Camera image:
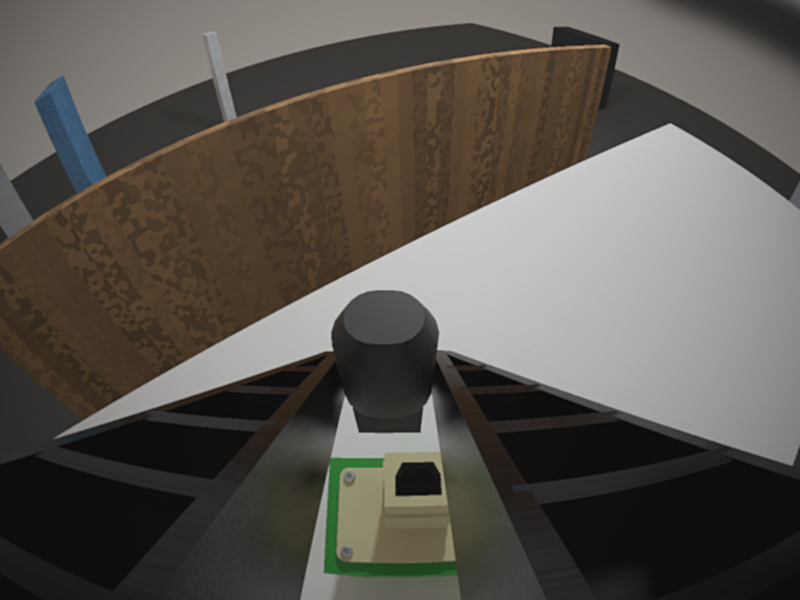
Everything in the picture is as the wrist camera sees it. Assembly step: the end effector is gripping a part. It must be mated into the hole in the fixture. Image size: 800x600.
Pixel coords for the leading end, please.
(389, 411)
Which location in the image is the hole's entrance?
(418, 478)
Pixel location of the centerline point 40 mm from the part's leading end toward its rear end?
(385, 336)
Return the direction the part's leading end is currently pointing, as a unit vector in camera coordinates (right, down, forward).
[0.00, 0.65, 0.76]
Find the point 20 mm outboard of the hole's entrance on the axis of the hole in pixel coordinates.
(419, 465)
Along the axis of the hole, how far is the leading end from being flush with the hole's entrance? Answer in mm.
Unclear from nearly end-on: roughly 39 to 57 mm. A look from the side would settle it.
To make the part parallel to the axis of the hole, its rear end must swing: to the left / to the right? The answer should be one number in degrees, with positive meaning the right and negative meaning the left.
-1
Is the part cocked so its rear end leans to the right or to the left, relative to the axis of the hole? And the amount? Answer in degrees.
right, 1°
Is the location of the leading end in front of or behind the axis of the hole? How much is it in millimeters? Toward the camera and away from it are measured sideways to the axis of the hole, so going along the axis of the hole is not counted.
behind, 8.1 mm
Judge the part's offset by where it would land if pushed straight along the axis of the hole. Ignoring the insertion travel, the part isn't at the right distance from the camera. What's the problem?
It's too far from the camera.
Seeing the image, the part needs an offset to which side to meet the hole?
The right
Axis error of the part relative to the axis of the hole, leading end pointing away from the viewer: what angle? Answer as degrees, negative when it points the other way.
0
